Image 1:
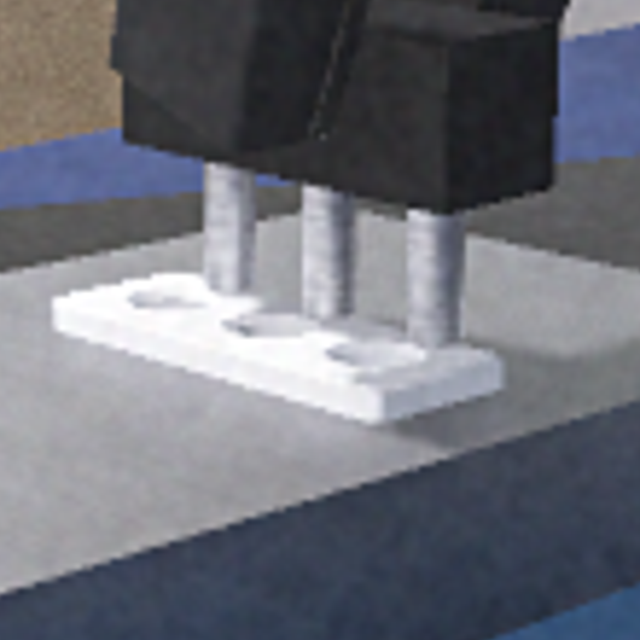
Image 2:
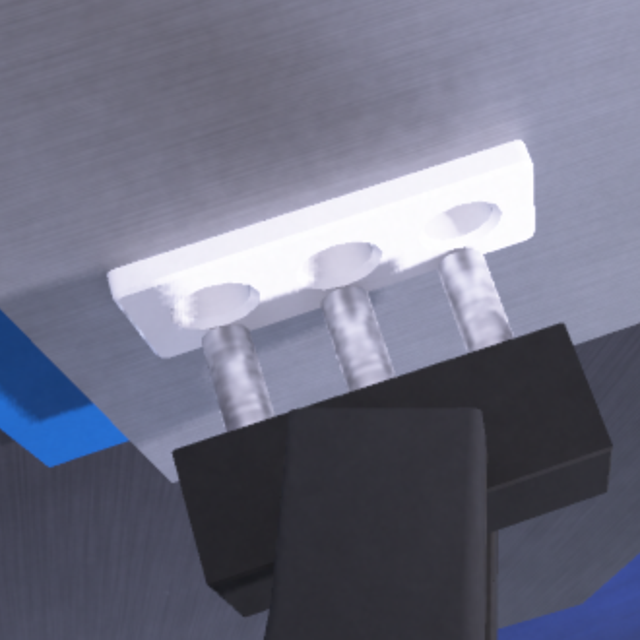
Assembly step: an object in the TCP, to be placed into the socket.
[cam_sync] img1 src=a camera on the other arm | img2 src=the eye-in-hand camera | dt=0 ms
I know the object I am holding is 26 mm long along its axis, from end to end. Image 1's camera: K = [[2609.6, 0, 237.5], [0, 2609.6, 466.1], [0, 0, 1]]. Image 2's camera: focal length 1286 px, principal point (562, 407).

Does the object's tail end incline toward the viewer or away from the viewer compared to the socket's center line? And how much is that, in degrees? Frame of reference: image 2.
toward, 1°

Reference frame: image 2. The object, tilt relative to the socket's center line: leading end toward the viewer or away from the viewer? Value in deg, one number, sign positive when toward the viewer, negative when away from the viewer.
-1

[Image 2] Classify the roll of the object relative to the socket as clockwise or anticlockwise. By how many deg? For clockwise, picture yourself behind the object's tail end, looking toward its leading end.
0°

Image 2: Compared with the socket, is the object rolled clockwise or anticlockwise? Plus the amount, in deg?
0°

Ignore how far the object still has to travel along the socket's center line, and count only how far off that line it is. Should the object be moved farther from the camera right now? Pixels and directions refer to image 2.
No

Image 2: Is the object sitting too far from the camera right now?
Yes
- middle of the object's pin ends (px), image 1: (328, 310)
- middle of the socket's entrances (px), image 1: (269, 325)
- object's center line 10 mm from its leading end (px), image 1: (329, 193)
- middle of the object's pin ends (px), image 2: (344, 299)
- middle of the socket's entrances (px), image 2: (339, 265)
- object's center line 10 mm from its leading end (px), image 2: (373, 388)
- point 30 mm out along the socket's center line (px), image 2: (442, 559)
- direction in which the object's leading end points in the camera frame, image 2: [-0.34, -0.88, 0.34]
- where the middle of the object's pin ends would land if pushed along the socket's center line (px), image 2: (343, 296)
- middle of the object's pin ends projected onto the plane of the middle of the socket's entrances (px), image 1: (328, 314)

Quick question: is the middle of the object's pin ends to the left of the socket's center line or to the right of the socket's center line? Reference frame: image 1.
right
